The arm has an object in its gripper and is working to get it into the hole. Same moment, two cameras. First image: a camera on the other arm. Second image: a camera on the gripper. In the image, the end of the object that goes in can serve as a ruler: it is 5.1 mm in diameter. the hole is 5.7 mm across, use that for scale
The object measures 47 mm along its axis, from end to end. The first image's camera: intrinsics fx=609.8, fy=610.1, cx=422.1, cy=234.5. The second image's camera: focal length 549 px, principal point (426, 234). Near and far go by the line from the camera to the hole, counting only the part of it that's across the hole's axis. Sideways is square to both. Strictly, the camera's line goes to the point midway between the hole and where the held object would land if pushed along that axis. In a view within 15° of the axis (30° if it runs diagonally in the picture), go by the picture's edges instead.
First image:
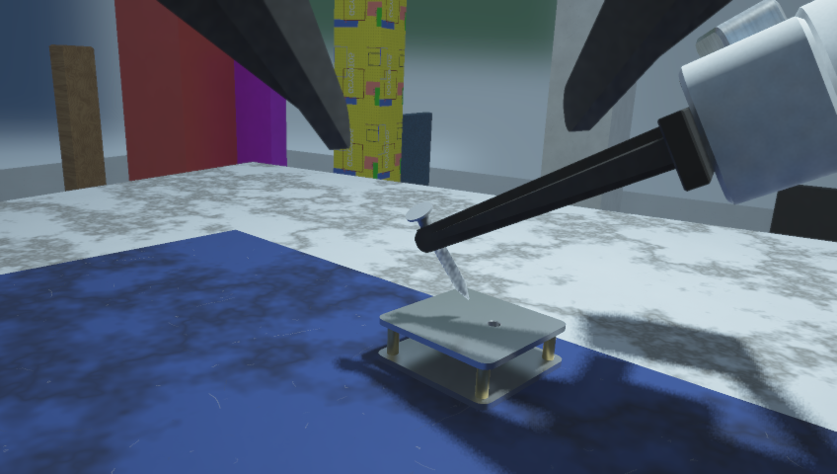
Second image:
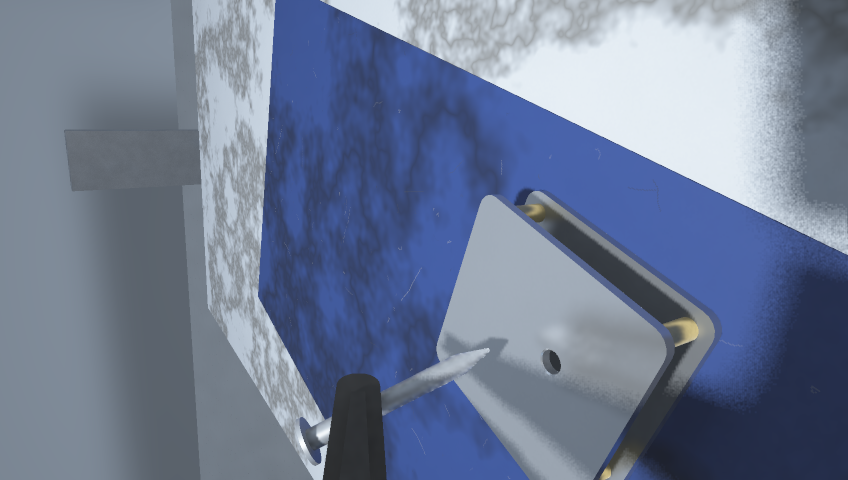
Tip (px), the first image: (468, 299)
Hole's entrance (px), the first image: (493, 323)
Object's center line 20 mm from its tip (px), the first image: (448, 263)
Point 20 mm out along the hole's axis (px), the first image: (497, 277)
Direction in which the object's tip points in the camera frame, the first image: [0.44, 0.76, 0.48]
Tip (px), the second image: (489, 349)
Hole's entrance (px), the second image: (550, 362)
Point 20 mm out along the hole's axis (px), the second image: (482, 385)
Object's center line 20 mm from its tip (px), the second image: (413, 388)
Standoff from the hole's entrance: 8.3 mm
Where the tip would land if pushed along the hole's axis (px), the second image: (515, 341)
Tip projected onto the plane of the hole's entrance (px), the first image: (467, 317)
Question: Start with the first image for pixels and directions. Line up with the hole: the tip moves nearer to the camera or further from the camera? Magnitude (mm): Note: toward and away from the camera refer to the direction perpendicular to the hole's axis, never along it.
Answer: Nearer, 3.6 mm
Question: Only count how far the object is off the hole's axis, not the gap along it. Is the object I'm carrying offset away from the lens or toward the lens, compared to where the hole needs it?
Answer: It's offset away from the lens.
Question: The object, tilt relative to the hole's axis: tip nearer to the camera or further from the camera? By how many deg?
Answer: Further, 21°
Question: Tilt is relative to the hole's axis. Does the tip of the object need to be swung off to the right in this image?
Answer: No.
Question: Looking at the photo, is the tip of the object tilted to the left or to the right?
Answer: To the right.
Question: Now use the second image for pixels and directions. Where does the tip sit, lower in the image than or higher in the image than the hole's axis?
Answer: Higher
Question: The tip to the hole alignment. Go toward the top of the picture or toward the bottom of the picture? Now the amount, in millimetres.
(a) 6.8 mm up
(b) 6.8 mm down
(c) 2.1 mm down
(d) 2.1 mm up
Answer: b
